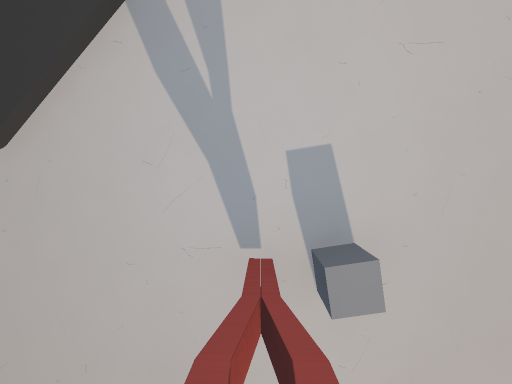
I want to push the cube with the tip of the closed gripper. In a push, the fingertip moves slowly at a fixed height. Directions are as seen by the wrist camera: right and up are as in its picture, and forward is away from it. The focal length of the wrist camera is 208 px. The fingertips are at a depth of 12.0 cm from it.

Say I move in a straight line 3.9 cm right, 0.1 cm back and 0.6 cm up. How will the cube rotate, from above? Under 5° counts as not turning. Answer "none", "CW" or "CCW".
CW

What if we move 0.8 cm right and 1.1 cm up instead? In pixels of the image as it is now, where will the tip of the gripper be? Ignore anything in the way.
(275, 256)

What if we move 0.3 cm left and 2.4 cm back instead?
(256, 295)

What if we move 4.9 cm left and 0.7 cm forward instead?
(179, 270)

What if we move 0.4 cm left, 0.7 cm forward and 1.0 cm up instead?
(254, 253)
